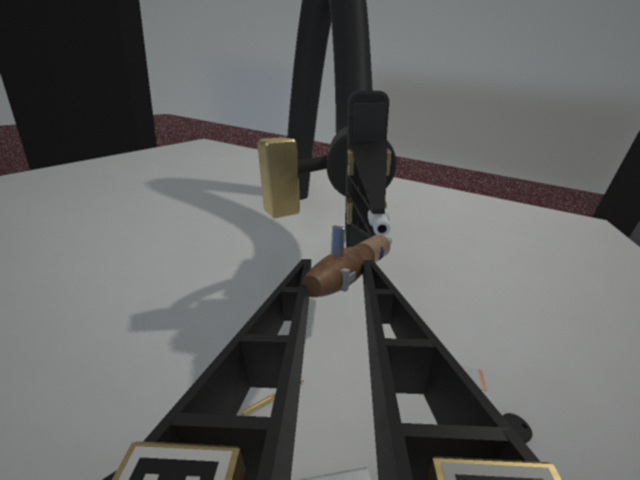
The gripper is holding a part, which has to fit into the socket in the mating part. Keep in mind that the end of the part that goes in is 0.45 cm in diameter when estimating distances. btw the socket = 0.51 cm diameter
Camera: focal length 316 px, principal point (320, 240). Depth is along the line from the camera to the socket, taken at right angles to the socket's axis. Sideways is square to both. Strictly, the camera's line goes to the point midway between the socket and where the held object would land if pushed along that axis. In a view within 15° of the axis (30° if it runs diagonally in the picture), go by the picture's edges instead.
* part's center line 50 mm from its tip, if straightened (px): (408, 302)
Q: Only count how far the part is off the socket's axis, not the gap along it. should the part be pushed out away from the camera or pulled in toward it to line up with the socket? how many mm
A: pushed out away from the camera, 1 mm
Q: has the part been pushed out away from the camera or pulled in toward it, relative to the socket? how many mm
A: pulled in toward the camera, 1 mm
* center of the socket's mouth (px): (382, 228)
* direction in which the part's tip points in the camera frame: [0.51, -0.20, 0.84]
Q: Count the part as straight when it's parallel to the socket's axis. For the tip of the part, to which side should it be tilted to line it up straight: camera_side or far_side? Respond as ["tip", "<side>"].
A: ["tip", "camera_side"]
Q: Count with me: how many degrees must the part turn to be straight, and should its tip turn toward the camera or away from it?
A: 21 degrees, toward the camera.
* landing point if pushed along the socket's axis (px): (383, 226)
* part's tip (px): (387, 240)
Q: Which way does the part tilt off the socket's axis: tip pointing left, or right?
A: right
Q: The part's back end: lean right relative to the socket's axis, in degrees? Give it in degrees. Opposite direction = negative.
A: -22
